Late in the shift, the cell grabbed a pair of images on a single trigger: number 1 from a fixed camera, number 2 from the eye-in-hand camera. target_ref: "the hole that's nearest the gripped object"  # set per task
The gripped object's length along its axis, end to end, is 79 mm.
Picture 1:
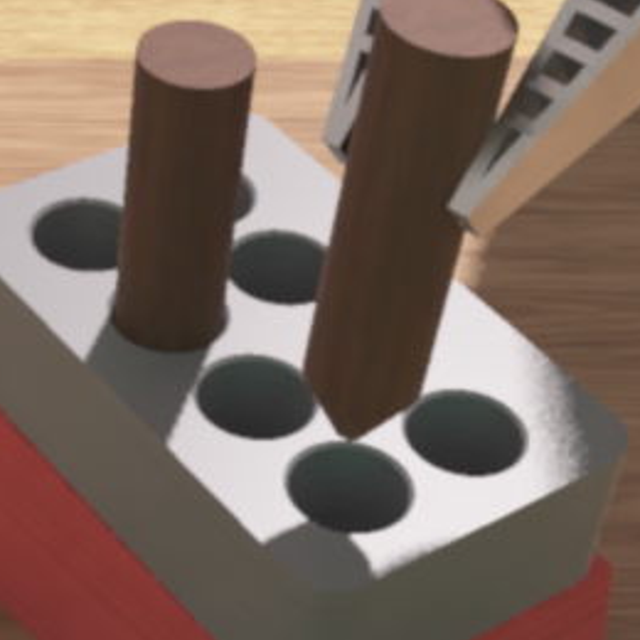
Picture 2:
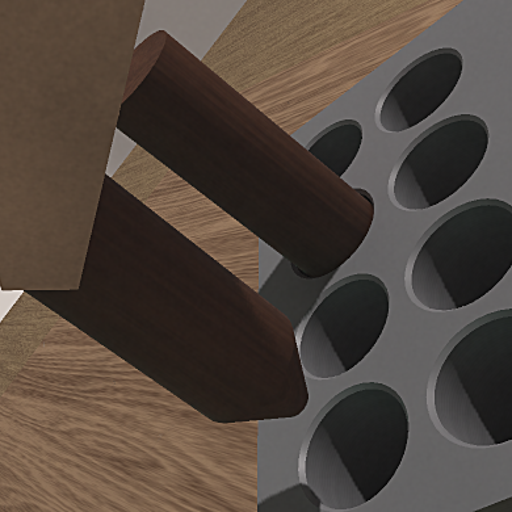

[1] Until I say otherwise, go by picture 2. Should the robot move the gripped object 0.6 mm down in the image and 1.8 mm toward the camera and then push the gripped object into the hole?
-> No. Tilt the gripped object's back end 2 deg away from the camera, pivoting on its leading end. Then make that move, and slide it straight in.
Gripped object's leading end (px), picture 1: [349, 429]
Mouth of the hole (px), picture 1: [349, 486]
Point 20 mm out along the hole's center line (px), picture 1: [366, 399]
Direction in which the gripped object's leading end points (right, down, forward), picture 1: [-0.13, 0.71, 0.69]
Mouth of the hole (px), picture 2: [350, 444]
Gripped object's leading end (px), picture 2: [295, 402]
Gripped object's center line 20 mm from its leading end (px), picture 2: [208, 337]
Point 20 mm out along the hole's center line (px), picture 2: [264, 384]
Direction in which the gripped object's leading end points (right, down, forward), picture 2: [0.74, 0.57, 0.35]
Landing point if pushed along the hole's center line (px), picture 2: [346, 437]
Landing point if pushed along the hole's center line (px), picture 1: [339, 481]
